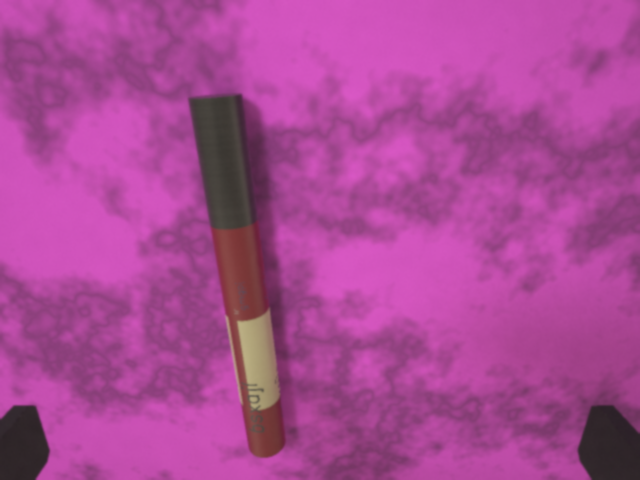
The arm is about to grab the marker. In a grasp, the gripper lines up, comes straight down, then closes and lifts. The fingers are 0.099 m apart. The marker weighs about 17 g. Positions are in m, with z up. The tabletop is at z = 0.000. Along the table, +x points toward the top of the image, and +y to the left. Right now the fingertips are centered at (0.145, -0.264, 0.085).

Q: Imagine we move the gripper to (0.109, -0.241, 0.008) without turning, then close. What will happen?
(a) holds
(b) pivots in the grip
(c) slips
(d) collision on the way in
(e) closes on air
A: a
